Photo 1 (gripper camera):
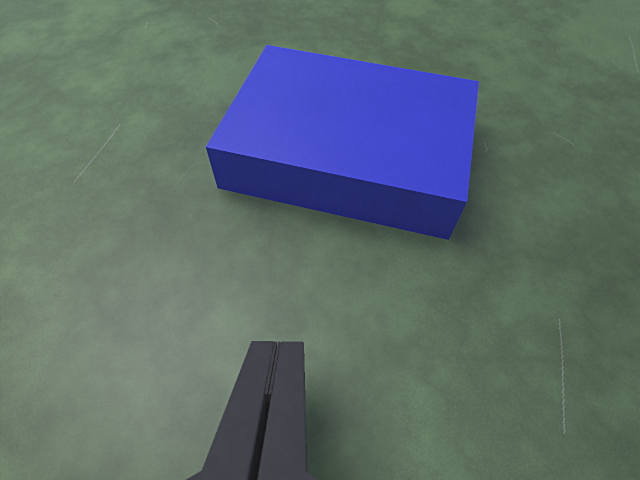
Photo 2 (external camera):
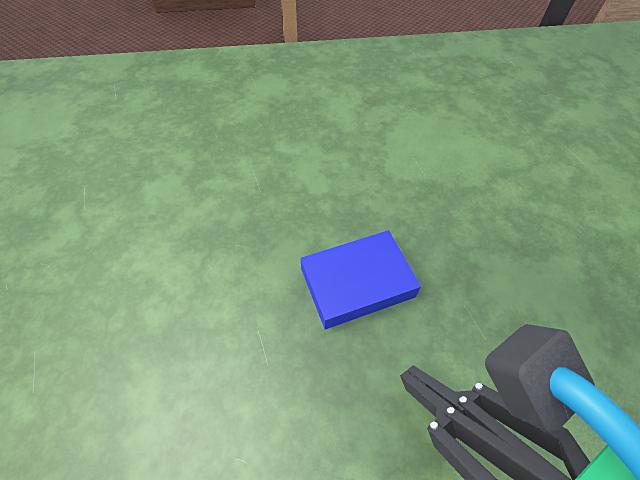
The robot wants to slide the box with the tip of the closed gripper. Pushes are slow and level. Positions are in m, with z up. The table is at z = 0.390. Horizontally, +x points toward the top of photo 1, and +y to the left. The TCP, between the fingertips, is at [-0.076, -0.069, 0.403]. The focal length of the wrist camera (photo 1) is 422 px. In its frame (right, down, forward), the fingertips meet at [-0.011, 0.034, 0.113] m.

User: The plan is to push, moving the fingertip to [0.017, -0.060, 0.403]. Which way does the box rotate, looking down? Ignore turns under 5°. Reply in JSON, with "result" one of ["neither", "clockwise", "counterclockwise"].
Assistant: {"result": "clockwise"}

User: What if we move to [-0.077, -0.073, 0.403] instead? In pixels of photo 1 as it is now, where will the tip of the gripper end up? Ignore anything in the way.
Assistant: [291, 371]

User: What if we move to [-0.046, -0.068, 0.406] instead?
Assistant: [276, 266]

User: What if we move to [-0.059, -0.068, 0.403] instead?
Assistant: [274, 311]

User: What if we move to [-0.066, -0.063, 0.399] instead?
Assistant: [259, 339]
